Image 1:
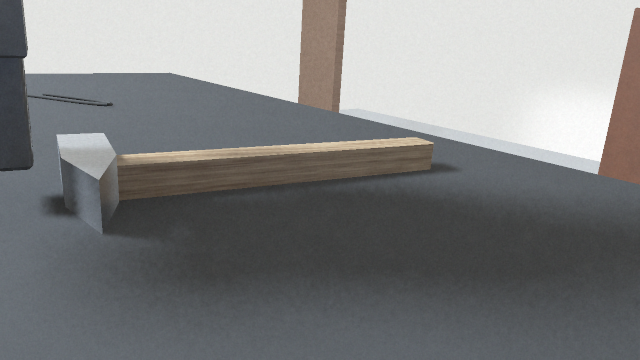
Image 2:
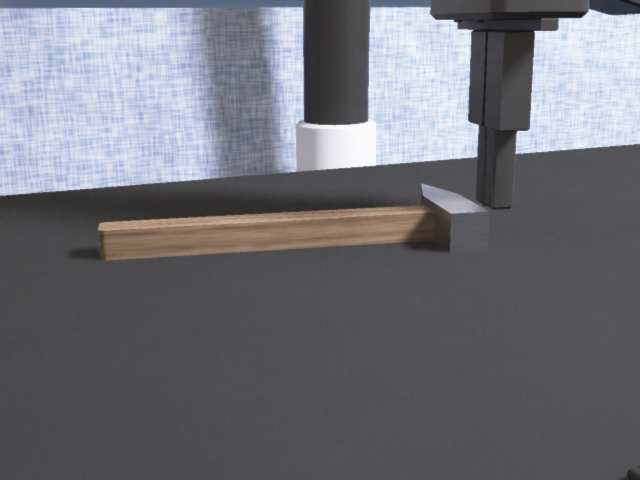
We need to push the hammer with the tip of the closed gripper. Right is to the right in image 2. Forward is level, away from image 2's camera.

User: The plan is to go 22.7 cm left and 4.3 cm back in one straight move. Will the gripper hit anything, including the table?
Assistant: Yes
